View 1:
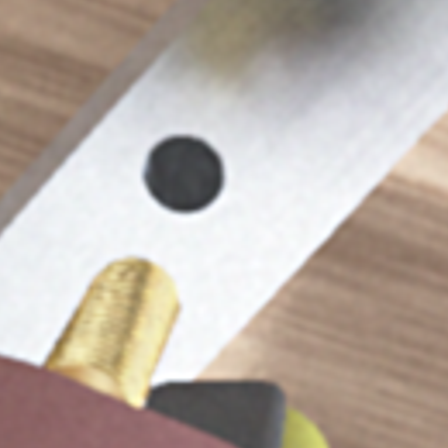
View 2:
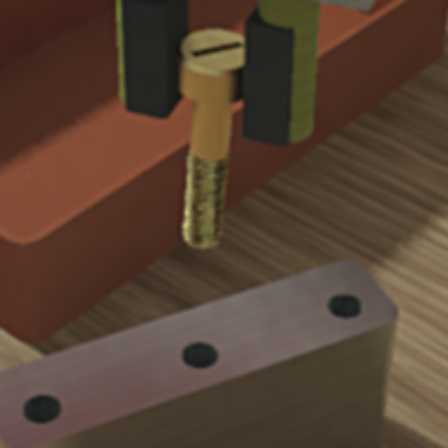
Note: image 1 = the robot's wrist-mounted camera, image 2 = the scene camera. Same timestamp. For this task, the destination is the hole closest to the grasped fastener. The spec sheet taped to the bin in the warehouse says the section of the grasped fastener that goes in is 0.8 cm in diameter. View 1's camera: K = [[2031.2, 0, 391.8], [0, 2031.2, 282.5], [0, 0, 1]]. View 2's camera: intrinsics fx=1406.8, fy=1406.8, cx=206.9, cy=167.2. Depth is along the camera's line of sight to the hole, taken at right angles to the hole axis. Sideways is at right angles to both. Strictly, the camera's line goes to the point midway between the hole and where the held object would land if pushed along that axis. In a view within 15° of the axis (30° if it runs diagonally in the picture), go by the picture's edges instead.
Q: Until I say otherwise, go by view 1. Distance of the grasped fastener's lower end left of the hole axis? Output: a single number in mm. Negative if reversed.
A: 0.1

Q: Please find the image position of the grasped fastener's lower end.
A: (136, 298)

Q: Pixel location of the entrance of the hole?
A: (184, 174)

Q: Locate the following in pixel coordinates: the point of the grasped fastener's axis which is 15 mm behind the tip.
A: (99, 369)

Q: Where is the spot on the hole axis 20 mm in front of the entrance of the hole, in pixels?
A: (158, 241)

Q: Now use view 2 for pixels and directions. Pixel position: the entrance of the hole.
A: (200, 355)

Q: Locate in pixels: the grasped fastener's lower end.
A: (202, 236)

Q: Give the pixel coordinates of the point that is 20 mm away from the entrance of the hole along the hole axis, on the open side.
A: (201, 288)

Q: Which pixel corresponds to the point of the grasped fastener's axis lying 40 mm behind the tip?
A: (214, 78)

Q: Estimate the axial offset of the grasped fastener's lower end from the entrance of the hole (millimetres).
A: 34.7 mm

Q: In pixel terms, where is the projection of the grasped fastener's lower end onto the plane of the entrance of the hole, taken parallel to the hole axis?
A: (200, 355)

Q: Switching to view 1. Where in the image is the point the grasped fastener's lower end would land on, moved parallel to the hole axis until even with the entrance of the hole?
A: (183, 173)

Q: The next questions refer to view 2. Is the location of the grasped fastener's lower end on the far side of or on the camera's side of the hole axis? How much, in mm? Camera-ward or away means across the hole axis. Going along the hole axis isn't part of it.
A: Camera's side, 0.1 mm

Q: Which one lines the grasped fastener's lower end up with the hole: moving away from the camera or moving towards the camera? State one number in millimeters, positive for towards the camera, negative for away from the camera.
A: -0.1
